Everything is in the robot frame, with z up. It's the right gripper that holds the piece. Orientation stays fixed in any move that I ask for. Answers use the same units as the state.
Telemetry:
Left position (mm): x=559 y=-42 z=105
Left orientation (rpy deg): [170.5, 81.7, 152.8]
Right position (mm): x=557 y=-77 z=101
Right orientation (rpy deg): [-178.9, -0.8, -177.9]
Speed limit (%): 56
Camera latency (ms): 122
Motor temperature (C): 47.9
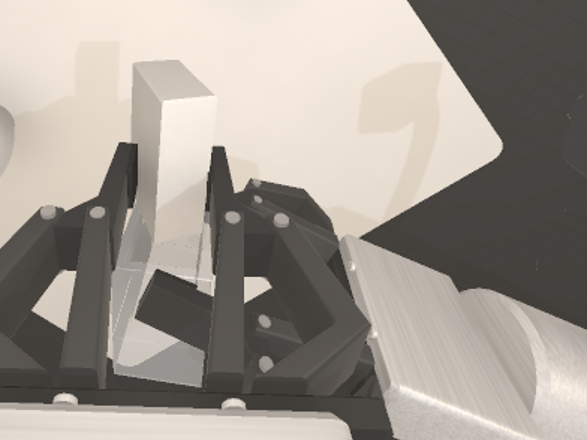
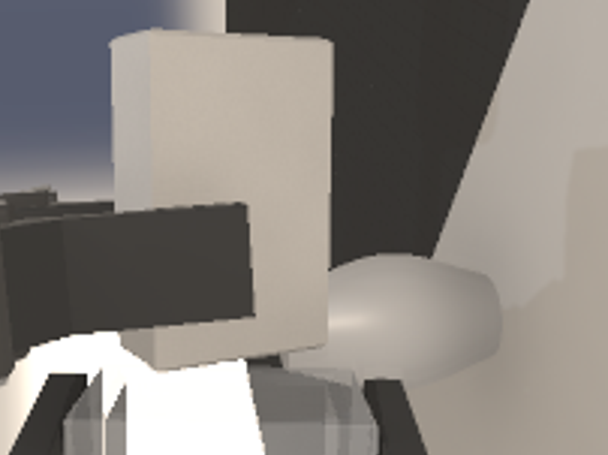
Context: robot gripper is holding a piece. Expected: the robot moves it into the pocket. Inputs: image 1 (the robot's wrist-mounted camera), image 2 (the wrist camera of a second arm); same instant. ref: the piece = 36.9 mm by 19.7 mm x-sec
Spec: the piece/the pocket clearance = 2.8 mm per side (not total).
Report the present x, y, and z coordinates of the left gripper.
x=559 y=-42 z=105
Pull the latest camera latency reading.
122 ms
